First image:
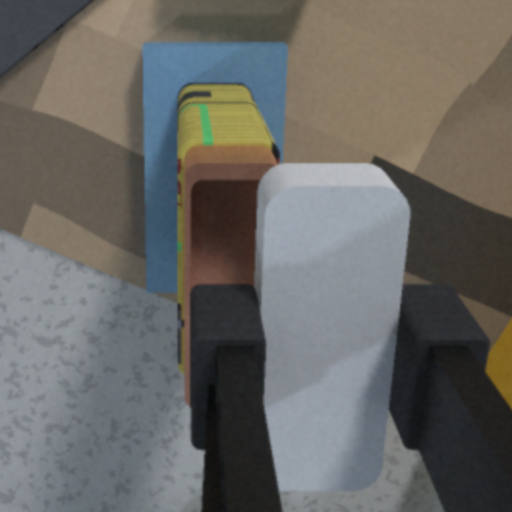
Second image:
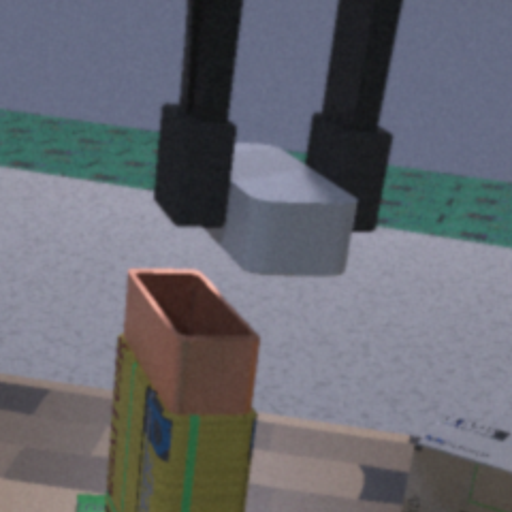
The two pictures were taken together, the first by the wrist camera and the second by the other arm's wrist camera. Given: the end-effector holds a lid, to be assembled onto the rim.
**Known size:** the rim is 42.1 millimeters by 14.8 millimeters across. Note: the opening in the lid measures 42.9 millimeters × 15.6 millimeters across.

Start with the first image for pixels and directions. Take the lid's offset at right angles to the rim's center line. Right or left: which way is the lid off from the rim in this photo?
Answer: It's off to the right.
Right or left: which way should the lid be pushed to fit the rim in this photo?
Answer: It should be pushed to the left.
